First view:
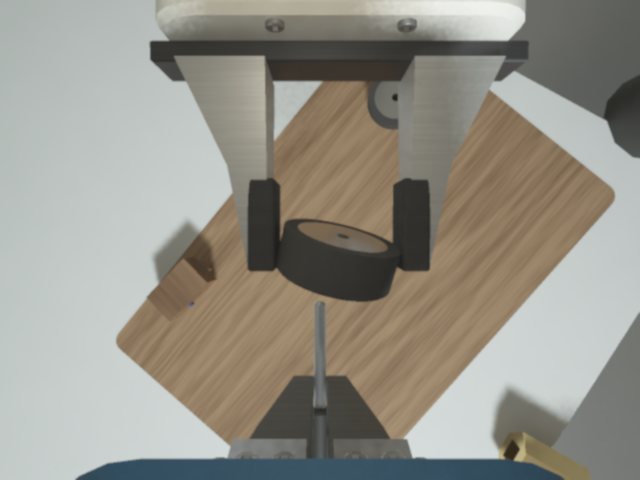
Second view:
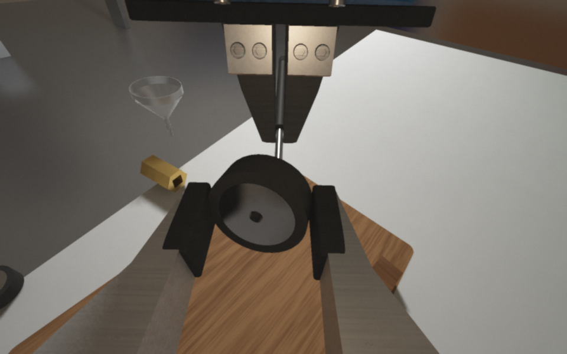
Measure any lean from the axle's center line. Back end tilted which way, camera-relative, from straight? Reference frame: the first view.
Toward the camera.
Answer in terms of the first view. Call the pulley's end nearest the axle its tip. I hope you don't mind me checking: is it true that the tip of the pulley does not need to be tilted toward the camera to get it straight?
No
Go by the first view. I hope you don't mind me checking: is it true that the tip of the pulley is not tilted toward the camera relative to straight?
Yes
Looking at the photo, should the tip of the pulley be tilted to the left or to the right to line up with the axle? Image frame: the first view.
To the right.
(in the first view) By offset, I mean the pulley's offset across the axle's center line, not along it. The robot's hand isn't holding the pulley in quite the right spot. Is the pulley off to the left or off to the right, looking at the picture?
It's off to the right.
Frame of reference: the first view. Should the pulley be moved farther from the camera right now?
No
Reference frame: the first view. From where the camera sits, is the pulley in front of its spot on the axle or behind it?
behind
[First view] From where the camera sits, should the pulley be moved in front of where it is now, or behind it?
in front
